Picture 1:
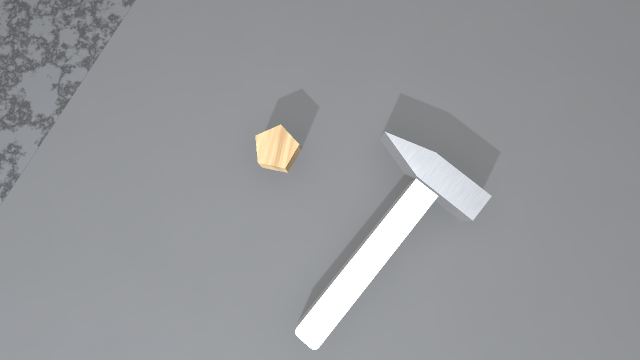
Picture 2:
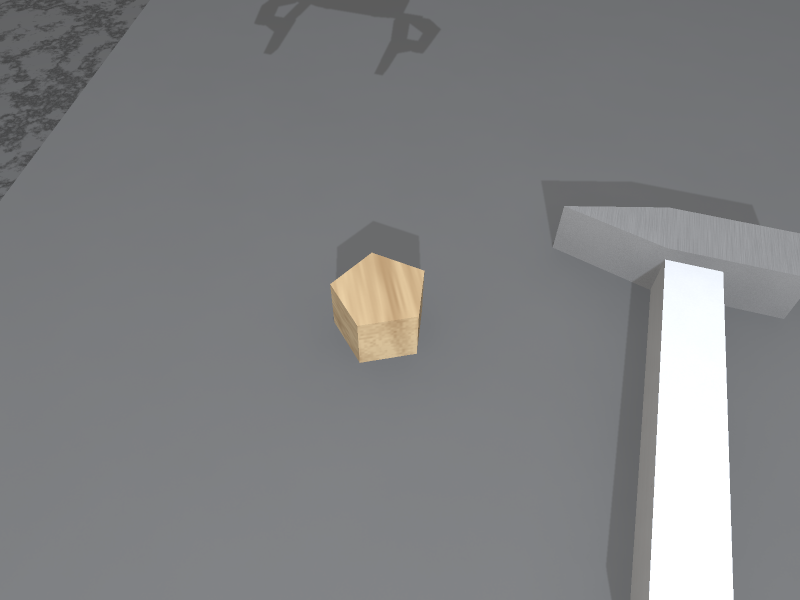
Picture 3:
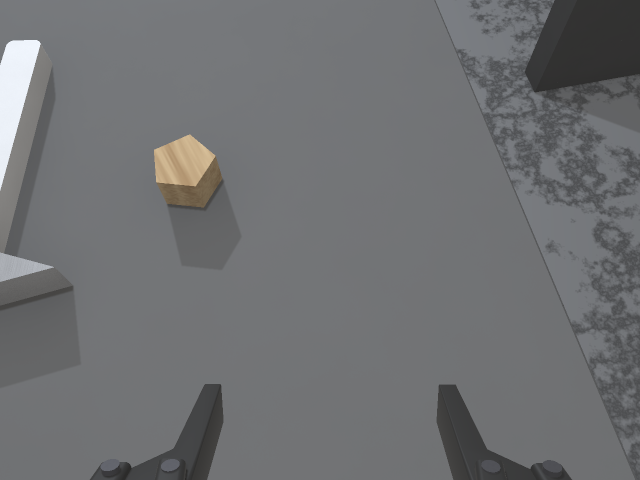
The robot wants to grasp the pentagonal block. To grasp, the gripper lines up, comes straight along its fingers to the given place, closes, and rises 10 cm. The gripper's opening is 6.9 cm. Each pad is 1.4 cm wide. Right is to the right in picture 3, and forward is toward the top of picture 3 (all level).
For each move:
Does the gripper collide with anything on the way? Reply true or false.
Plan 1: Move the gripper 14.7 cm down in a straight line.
true
